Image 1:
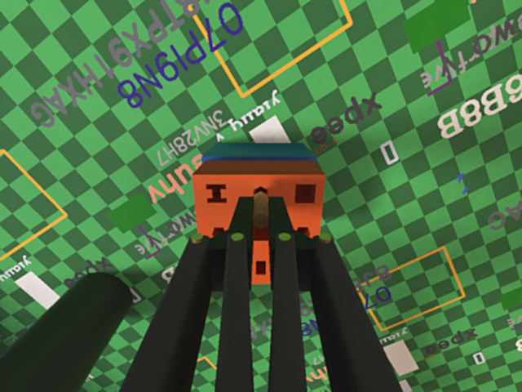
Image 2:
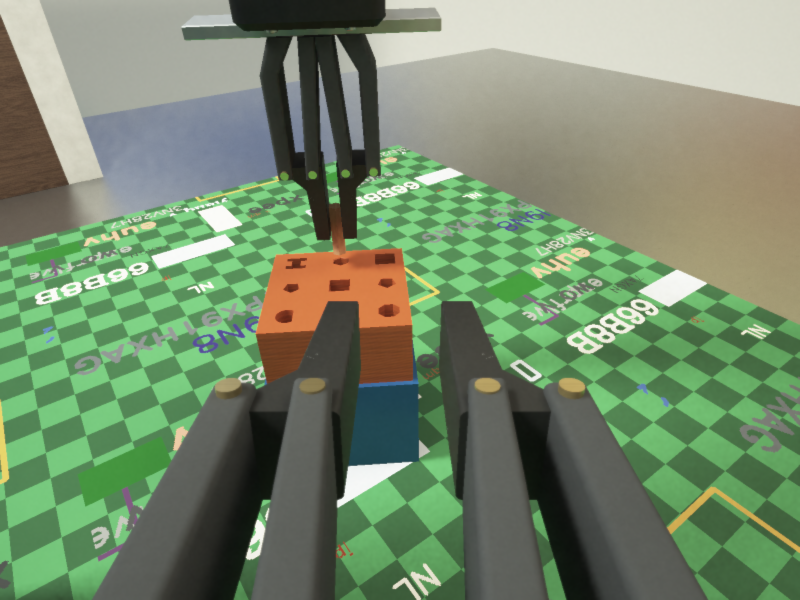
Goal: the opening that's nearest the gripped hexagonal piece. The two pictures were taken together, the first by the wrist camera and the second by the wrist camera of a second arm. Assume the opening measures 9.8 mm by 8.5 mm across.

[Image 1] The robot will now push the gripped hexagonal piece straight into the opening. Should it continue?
Yes. It's lined up and straight, so push it straight in.
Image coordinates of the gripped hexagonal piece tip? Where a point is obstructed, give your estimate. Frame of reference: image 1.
[260, 198]
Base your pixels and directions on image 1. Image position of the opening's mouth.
[260, 193]
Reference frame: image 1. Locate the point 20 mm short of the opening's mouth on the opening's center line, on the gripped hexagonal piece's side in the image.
[260, 206]
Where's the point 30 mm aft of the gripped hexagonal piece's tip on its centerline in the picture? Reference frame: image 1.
[261, 219]
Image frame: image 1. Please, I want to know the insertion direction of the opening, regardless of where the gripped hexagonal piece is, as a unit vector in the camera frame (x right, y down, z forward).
[0.00, -0.35, 0.94]
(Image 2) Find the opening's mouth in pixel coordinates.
[340, 261]
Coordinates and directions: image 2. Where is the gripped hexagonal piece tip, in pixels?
[339, 252]
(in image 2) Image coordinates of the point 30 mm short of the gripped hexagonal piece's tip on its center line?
[335, 208]
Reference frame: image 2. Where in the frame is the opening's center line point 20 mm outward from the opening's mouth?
[337, 233]
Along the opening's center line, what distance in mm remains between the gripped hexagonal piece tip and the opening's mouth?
6.8 mm
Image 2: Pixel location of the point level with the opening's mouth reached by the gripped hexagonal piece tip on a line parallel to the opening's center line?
[340, 261]
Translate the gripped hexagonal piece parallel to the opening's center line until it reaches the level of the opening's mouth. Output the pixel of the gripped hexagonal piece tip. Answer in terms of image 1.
[260, 194]
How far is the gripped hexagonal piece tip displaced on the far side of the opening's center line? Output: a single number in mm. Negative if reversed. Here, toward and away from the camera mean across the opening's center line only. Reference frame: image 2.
-0.4
